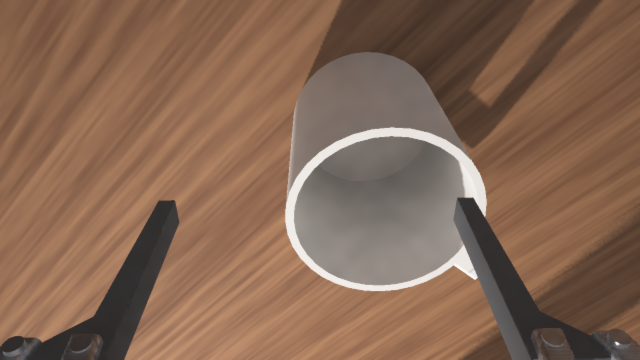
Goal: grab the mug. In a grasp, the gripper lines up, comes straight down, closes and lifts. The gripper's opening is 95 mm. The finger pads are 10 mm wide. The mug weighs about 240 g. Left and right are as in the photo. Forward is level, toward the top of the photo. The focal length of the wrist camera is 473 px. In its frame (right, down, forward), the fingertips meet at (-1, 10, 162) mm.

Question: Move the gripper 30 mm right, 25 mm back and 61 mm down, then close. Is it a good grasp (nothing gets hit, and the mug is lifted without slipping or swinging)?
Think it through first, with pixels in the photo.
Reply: Open fingertips: (278, 179) and (476, 177)
Their height above the table: 59 mm
Way in: clear.
The fingers overlap it by 35 mm from their tips.
Width at the pads: 82 mm
Once gripped, the pads press on it head-on.
Weight: about 240 g
Center of mass: (380, 161), 2 mm horizontally from the middle of where it's gripped
The pads can hold that.
Answer: Yes

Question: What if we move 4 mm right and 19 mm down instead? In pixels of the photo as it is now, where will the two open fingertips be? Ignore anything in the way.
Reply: (199, 182) and (451, 179)

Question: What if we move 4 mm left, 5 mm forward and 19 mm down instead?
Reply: (175, 172) and (432, 169)
